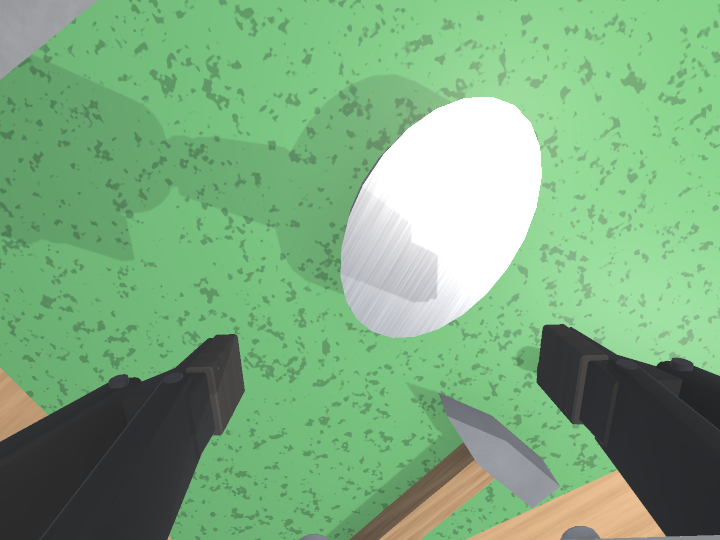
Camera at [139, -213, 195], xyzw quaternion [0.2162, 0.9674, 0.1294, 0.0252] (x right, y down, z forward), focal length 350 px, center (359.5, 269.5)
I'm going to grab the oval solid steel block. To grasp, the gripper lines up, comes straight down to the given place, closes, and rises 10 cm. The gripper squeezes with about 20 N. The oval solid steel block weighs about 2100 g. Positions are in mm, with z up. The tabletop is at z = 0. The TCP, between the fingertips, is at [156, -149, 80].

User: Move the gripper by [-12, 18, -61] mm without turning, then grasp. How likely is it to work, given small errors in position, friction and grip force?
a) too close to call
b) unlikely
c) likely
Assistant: b

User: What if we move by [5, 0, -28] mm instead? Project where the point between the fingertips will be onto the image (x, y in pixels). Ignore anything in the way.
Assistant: [374, 331]

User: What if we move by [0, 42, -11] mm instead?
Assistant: [427, 426]

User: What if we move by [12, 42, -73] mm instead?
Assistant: [388, 362]

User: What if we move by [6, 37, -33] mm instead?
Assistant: [403, 391]

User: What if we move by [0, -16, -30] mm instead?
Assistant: [369, 295]

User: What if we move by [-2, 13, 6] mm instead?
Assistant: [412, 394]
